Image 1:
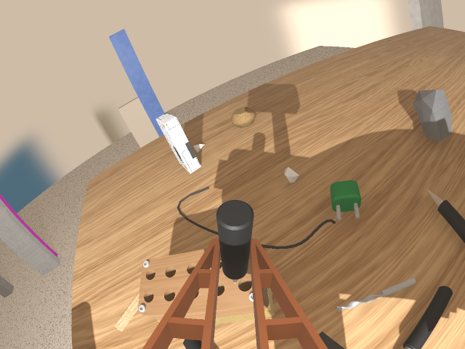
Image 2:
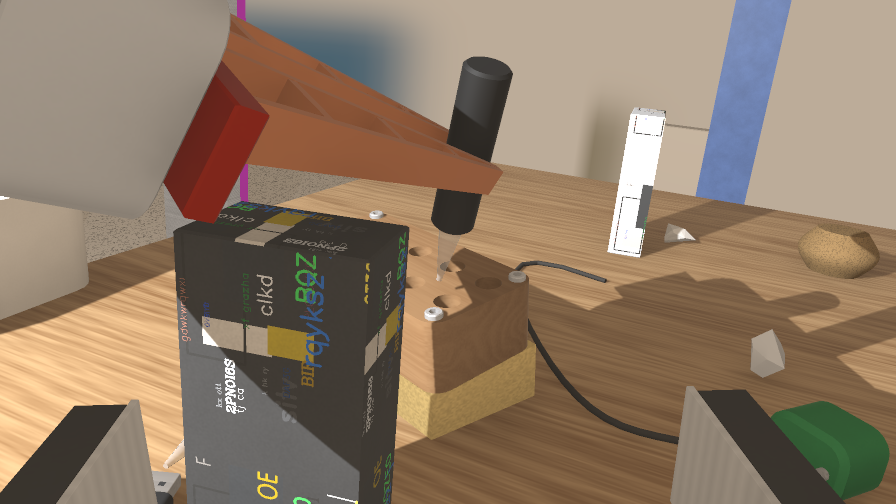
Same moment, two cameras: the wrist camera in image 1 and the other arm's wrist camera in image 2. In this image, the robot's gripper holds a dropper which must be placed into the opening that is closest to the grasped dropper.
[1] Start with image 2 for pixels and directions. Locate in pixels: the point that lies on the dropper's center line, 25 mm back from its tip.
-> [451, 225]
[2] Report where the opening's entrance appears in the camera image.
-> [447, 301]
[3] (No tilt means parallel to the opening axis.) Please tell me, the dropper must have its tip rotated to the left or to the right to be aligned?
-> To the right.
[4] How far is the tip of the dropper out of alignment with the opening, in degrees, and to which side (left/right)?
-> 12 degrees, left
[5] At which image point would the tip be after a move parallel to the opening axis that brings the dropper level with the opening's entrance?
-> [439, 295]
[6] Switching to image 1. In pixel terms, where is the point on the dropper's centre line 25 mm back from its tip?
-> [235, 269]
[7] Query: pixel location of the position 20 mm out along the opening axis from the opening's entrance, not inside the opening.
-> [236, 276]
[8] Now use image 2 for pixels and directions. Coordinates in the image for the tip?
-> [439, 279]
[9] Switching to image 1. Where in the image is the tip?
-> [235, 282]
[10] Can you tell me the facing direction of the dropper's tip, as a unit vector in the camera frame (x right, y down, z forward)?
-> [0.00, 0.72, 0.70]
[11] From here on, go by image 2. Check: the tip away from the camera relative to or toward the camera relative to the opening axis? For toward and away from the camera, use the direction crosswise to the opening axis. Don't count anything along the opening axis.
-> away
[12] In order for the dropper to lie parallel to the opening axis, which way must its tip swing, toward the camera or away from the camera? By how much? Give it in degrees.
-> toward, 14 degrees
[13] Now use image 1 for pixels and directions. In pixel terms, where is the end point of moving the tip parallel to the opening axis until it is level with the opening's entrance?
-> [237, 284]
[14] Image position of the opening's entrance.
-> [245, 284]
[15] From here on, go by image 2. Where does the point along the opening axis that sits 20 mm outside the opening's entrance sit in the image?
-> [445, 251]
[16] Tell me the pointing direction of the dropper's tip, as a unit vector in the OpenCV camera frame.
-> [-0.18, 0.78, 0.60]
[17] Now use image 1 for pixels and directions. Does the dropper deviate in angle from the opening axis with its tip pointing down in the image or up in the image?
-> down
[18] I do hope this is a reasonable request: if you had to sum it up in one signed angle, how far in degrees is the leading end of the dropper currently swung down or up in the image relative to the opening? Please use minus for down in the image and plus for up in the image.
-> -2°
